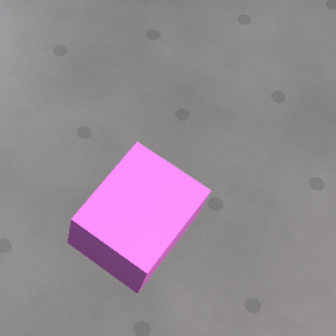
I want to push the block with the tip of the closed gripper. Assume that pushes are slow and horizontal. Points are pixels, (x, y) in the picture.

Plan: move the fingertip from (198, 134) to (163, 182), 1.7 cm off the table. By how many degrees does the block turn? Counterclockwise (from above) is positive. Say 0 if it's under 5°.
0
